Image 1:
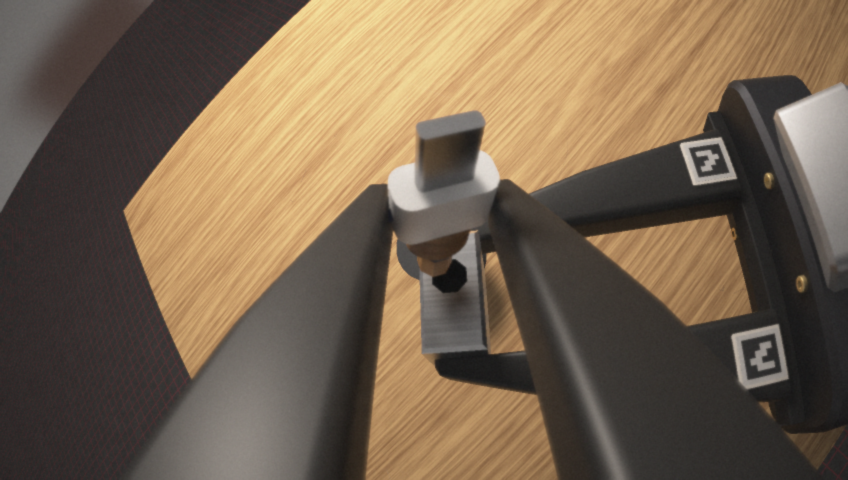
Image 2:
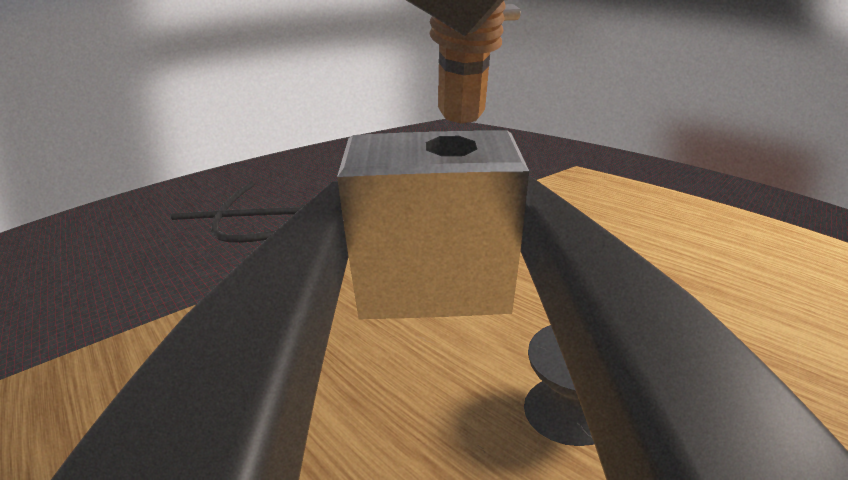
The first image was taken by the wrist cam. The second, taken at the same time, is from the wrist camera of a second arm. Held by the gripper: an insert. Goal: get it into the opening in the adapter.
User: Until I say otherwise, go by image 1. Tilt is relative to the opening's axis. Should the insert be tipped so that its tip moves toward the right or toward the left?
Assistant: Its tip should move toward the right.
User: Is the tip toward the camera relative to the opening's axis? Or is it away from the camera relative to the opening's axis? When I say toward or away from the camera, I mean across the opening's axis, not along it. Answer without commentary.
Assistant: Away
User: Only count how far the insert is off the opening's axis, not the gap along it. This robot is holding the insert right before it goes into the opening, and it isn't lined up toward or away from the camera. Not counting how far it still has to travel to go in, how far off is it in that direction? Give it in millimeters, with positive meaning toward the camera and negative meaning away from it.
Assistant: -3.5 mm
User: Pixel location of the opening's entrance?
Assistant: (449, 275)
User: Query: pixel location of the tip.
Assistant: (433, 262)
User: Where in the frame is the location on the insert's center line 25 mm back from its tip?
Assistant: (438, 223)
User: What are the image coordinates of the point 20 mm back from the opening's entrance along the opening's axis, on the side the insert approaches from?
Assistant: (440, 251)
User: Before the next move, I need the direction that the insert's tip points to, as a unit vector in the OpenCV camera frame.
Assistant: [-0.03, 0.44, 0.90]
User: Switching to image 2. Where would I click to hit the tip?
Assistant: (461, 112)
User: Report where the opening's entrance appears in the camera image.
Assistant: (451, 145)
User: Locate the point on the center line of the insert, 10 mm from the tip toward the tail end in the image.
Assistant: (463, 71)
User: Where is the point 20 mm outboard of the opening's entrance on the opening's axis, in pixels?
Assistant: (451, 55)
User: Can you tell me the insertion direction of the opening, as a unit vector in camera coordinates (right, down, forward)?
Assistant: [0.02, 0.81, 0.58]
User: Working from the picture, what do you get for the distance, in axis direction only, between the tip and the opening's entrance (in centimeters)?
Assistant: 0.62 cm
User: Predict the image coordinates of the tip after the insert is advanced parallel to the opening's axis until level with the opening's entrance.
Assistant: (460, 138)
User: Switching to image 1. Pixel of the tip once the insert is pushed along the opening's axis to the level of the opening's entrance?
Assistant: (436, 269)
